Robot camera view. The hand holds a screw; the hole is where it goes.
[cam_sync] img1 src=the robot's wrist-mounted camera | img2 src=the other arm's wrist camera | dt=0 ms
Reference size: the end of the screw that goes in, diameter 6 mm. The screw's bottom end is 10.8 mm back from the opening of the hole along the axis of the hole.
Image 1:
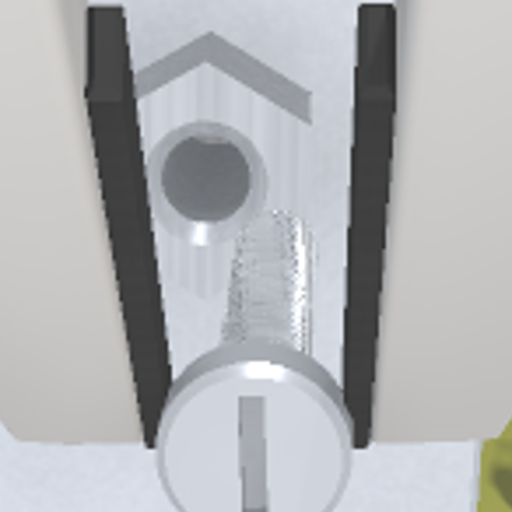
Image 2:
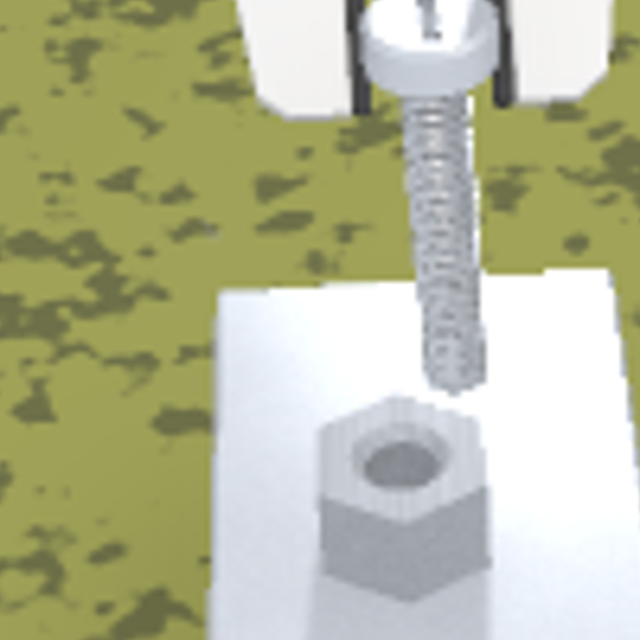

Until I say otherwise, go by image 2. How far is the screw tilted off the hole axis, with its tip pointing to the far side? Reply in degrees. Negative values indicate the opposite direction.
1
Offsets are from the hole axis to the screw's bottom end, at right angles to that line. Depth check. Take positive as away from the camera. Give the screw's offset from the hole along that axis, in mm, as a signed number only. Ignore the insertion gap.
-1.5
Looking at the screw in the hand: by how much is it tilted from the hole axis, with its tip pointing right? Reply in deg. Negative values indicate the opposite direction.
1
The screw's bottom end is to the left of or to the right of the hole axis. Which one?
right
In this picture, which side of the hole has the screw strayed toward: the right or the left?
It has strayed toward the right.
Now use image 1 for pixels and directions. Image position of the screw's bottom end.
(276, 248)
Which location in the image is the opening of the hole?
(205, 183)
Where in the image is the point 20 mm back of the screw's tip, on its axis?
(266, 344)
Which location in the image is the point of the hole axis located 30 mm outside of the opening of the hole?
(189, 311)
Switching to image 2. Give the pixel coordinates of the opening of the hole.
(400, 456)
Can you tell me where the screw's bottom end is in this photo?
(456, 375)
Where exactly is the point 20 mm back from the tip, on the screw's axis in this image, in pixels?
(442, 201)
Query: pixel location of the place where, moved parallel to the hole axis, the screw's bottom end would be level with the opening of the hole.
(460, 464)
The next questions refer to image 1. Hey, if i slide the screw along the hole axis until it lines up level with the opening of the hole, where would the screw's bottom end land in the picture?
(277, 206)
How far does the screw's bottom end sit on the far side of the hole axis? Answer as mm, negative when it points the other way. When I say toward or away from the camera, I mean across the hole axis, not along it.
1.3
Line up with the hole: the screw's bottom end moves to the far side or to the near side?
near side
